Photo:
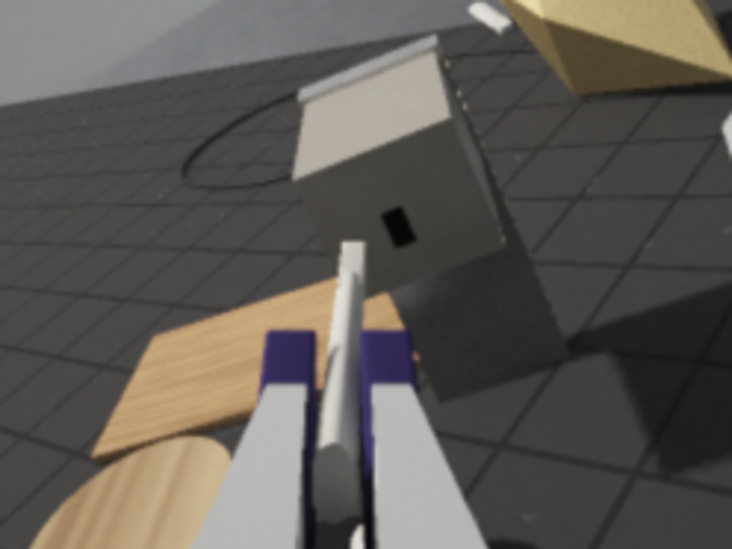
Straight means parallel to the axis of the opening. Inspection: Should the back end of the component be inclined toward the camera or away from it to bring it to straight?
The back end should be inclined 4.3° away from the camera.
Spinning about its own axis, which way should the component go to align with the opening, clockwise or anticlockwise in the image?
It should go anticlockwise.
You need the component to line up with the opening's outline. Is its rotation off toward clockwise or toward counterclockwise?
It's off toward clockwise.
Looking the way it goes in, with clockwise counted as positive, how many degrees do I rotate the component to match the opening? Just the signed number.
-23.7
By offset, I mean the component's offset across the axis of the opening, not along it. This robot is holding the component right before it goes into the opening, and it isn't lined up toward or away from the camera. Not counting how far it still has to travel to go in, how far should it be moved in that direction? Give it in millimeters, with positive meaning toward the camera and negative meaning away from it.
-4.2 mm
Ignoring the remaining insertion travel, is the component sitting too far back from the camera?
No.
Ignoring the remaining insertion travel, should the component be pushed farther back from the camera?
Yes.
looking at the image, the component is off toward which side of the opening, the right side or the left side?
the left side
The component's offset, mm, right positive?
-7.6 mm
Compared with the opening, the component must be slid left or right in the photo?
Right
